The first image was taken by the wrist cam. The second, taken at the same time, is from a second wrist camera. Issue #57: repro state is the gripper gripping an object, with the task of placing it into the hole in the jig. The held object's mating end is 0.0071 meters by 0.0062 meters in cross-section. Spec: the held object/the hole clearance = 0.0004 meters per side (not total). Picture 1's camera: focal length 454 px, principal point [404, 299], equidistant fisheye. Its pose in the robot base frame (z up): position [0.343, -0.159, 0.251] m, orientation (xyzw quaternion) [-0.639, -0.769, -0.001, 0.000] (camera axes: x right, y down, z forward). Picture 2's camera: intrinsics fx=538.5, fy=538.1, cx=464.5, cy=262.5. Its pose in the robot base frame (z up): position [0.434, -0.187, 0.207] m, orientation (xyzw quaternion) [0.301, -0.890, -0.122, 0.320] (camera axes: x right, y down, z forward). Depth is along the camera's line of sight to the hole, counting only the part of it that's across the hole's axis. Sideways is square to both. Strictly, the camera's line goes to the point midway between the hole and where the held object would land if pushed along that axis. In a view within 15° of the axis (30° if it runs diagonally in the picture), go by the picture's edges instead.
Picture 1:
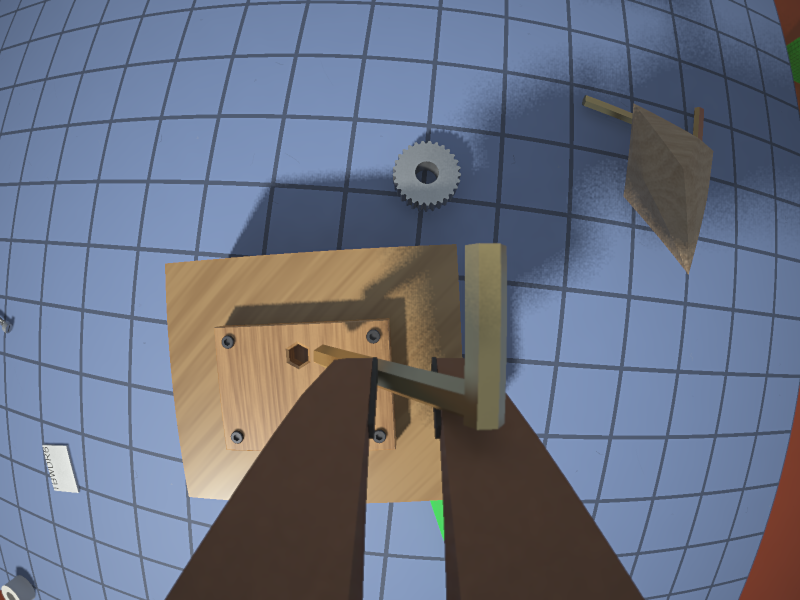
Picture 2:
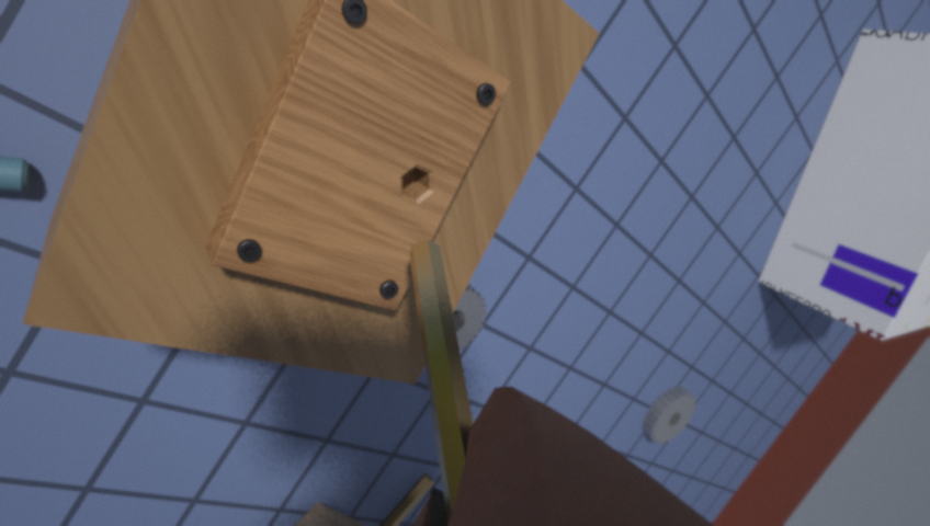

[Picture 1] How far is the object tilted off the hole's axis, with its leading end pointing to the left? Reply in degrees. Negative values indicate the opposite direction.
30.9
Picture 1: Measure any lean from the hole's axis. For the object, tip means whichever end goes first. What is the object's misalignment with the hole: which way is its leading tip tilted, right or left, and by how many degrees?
Left, 30.9 degrees
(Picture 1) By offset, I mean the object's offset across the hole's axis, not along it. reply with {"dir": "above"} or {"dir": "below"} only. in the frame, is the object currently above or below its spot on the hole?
{"dir": "above"}
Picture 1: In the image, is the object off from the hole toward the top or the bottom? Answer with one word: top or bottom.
top
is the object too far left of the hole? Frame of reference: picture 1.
no
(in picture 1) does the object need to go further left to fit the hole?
yes
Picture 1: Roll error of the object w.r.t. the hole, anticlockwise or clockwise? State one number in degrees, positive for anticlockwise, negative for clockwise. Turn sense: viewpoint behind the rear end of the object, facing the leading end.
-2.9
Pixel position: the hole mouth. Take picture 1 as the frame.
[298, 355]
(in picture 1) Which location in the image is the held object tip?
[322, 355]
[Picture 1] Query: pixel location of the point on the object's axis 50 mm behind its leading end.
[404, 381]
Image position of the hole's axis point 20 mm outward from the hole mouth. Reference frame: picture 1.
[282, 363]
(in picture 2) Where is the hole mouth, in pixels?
[417, 184]
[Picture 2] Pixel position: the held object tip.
[424, 248]
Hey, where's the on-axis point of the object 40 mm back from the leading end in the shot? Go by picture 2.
[453, 424]
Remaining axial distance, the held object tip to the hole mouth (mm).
13 mm
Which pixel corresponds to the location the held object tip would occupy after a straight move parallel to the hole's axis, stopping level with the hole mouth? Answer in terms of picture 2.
[401, 227]
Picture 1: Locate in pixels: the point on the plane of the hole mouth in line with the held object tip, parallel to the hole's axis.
[329, 350]
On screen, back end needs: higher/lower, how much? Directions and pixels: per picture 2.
Higher, 30.3°
